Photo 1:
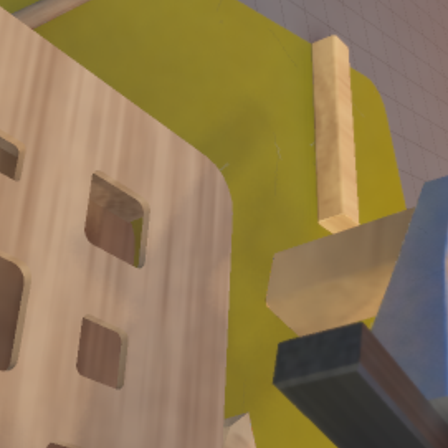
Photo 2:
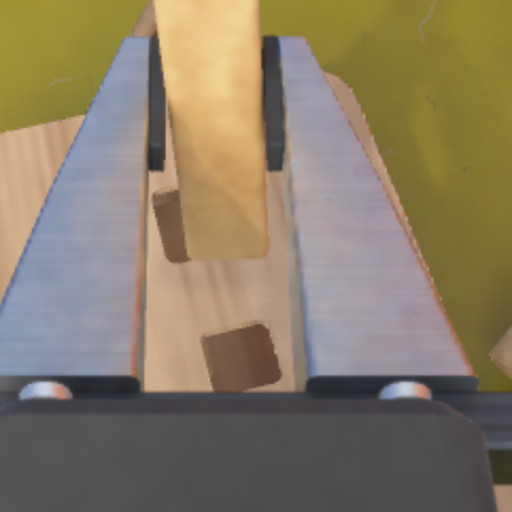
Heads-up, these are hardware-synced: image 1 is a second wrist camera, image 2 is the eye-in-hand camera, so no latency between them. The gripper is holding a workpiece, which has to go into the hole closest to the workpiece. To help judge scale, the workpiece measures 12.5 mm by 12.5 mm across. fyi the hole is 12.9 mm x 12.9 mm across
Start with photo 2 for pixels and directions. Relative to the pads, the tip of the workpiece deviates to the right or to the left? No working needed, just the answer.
Right
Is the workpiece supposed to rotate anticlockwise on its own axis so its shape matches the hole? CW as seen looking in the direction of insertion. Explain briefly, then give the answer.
Across its tip, its midline runs from (187, 227) to (267, 224)
Matched to the hole, that would run from (188, 235) to (265, 216)
So it's rolled about 13° clockwise
=> Yes
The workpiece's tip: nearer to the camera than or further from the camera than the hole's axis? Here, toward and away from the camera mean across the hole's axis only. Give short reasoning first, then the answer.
Photo 2: tip at (227, 226), hole at (240, 356)
Photo 1: tip at (287, 295), hole at (103, 352)
Let g be the gap along the axis, d the offset away from photo 2's camera, and s the offset to the right in photo 2
s ≈ -0.5 mm
In photo 2 it looks 19.4 mm out along the axis: 0.45 g + 0.89 d = 19.4
In photo 1 it looks 32.9 mm out along the axis: 0.75 g + 0.43 d + 0.5 s = 32.9
Solving: g = 44.6 mm, d = -0.8 mm
=> Nearer
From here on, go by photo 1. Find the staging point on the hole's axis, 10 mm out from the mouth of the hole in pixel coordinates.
(142, 339)
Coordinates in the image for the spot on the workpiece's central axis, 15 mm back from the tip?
(357, 273)
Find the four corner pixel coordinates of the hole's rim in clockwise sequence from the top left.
(83, 311), (129, 332), (123, 391), (75, 373)
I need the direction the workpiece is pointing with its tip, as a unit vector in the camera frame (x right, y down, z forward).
[-0.89, 0.30, 0.34]
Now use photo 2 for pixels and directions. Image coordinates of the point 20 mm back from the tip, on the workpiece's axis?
(220, 149)
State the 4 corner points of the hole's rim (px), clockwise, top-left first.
(198, 333), (265, 317), (284, 380), (214, 398)
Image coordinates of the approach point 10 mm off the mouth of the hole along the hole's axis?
(238, 330)
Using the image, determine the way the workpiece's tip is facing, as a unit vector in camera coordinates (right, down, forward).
[0.07, 0.68, 0.73]
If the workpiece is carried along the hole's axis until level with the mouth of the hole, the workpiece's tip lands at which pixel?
(238, 361)
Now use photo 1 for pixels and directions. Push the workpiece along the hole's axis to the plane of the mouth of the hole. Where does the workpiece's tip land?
(100, 354)
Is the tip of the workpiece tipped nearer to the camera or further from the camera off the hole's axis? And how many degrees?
0°
